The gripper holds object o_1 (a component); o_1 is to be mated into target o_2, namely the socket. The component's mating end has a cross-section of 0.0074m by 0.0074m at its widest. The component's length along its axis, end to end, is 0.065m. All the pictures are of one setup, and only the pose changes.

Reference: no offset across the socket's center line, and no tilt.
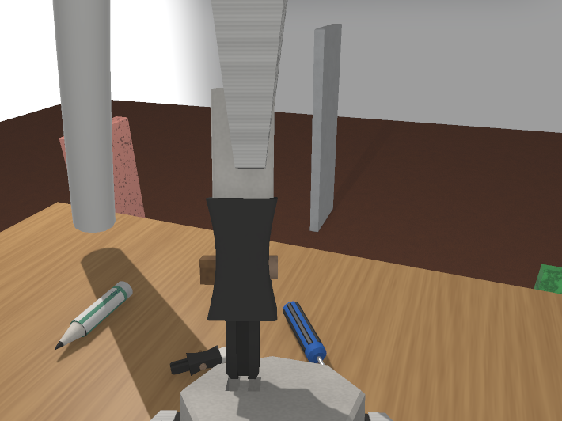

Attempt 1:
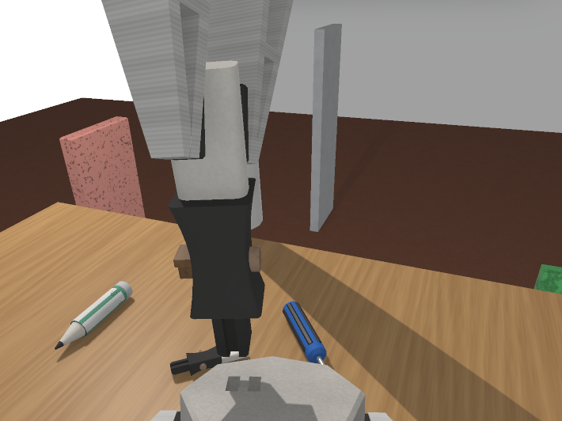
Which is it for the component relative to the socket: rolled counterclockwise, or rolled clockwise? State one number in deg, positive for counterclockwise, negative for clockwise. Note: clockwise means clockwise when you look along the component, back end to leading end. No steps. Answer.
-4
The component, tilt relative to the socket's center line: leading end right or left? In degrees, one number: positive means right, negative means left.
6
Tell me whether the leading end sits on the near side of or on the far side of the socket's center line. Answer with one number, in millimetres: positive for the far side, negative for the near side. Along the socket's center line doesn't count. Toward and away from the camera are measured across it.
3.2
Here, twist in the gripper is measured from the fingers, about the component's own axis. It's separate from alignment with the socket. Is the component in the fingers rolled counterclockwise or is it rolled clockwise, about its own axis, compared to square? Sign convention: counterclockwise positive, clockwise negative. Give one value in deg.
20
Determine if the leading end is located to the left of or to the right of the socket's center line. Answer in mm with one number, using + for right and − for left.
-1.9
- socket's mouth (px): (243, 383)
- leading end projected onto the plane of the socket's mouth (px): (235, 378)
